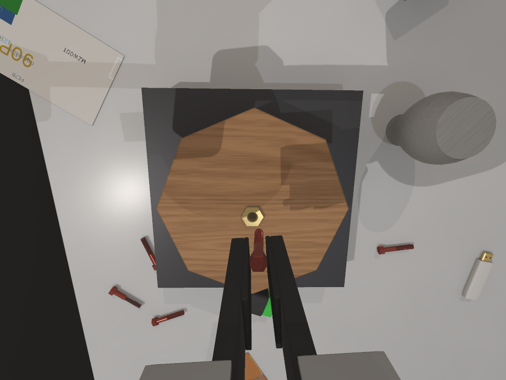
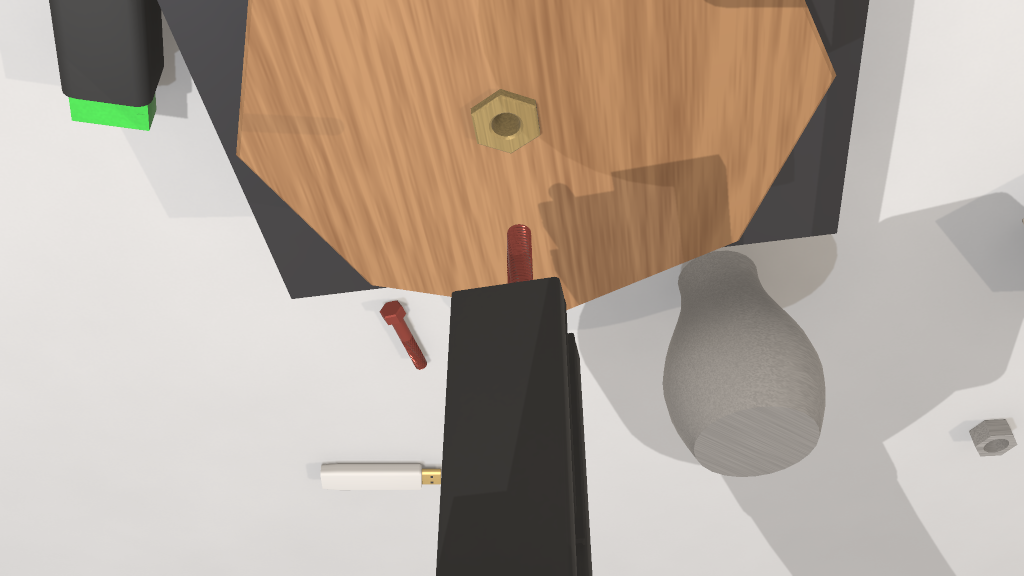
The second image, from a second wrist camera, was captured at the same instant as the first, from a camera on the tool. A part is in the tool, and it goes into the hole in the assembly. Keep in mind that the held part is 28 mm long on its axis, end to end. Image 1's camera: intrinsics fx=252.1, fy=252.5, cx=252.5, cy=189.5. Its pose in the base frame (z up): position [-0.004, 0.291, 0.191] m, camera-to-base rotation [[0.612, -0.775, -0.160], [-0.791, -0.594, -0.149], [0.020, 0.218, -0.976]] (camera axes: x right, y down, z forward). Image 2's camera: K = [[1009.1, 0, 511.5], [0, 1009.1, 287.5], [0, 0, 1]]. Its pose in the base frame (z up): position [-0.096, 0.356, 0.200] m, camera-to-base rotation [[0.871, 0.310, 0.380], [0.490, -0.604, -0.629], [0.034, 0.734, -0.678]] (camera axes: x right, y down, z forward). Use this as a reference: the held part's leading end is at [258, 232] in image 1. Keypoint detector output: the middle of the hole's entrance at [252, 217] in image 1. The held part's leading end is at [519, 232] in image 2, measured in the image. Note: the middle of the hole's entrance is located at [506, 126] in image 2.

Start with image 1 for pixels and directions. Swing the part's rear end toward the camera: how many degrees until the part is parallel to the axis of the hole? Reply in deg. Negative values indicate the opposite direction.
1
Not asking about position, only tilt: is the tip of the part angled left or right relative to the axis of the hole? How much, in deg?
Right, 3°
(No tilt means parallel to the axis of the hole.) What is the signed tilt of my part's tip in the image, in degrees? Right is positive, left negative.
3°
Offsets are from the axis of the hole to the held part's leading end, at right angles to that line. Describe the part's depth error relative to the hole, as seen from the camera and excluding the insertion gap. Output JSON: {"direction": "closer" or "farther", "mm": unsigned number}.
{"direction": "closer", "mm": 0.8}
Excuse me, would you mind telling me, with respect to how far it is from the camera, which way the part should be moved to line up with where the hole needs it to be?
Farther from the camera
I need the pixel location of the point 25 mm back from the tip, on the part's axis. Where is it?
[258, 260]
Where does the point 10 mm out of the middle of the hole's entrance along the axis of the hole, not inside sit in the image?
[252, 223]
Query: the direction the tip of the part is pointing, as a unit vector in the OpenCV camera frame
[0.03, -0.23, 0.97]
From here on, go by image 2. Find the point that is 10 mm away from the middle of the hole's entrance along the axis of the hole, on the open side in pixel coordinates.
[507, 163]
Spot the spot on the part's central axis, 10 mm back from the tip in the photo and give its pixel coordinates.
[520, 275]
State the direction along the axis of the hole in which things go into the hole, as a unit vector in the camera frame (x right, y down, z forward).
[-0.03, -0.73, 0.68]
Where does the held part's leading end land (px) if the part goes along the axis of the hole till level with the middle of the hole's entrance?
[513, 136]
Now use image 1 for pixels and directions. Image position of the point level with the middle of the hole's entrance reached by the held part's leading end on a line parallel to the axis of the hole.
[257, 215]
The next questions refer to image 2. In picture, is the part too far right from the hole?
Yes
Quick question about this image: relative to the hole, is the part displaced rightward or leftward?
It's displaced rightward.
